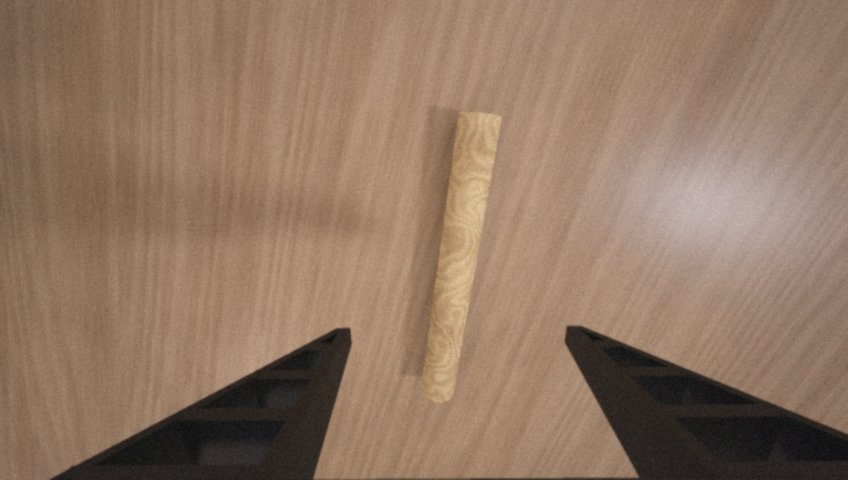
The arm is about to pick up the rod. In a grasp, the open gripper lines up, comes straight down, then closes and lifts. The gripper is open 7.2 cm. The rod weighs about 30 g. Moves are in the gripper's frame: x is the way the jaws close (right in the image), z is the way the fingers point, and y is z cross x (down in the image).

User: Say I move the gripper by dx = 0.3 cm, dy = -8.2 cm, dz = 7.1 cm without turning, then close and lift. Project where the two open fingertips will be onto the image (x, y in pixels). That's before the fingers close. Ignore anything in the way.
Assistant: [376, 99] and [528, 96]

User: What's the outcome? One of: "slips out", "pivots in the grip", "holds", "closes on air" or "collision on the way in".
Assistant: closes on air
